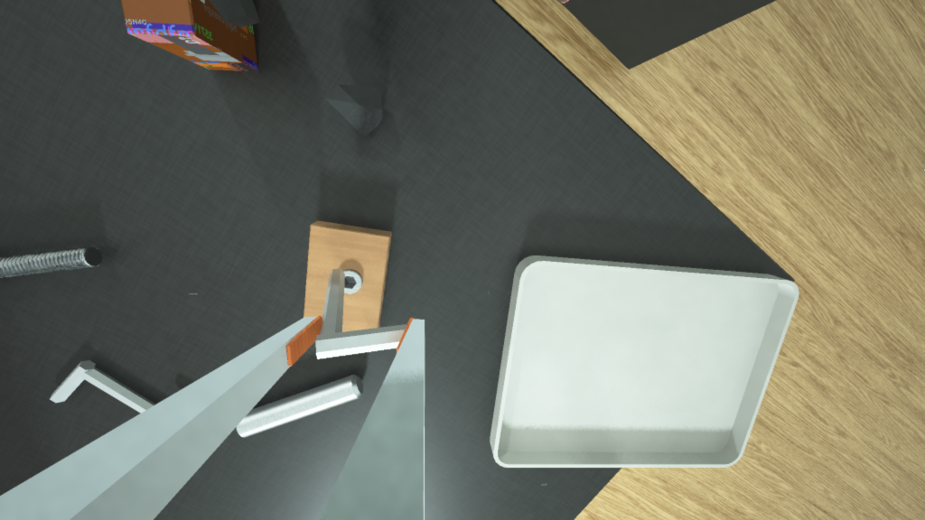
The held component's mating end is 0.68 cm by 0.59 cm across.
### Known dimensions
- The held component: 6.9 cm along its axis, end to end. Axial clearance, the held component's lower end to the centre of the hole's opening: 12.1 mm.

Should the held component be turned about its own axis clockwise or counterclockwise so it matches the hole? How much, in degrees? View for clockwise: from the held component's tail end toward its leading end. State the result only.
clockwise, 9 degrees

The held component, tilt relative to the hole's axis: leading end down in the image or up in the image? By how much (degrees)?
up, 2 degrees

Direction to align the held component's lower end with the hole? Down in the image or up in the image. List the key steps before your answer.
Leading end at (337, 274), hole at (349, 282)
Gap along the axis ≈ 12.1 mm
Pushed straight in, it lands at (343, 267)
Its miss has a component of 15.4 px up in the image
Scale that way ≈ 1.89 px/mm
Offset = 15.4 / 1.89 = 8.1 mm
Answer: down
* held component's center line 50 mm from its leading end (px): (332, 321)
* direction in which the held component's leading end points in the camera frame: [-0.30, -0.27, 0.92]
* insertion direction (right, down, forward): [-0.11, -0.25, 0.96]
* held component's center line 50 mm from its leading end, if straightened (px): (301, 319)
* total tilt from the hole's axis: 11 degrees
